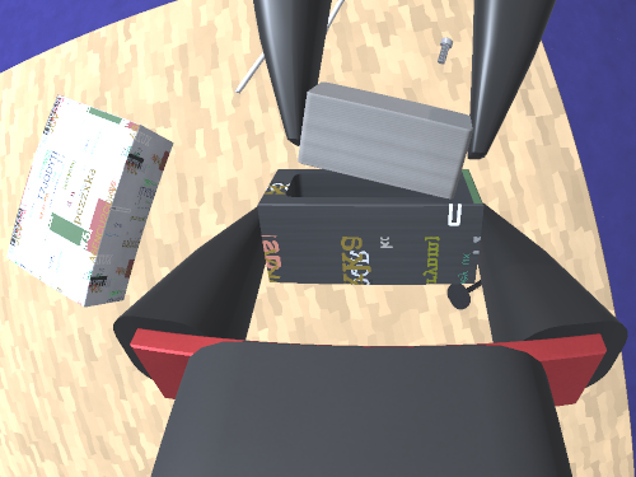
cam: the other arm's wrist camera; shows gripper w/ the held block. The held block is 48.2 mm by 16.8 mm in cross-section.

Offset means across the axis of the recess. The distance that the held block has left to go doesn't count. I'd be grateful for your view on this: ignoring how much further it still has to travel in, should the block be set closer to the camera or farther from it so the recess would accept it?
farther
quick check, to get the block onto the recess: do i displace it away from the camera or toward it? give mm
away from the camera, 2 mm
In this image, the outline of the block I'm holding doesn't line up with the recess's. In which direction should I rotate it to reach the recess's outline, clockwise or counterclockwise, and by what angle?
Counterclockwise, 7°.
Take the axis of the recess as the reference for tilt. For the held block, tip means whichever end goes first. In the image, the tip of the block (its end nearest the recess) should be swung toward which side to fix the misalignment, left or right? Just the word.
right
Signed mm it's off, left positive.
-4 mm
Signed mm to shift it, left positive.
4 mm
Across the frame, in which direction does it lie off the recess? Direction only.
right
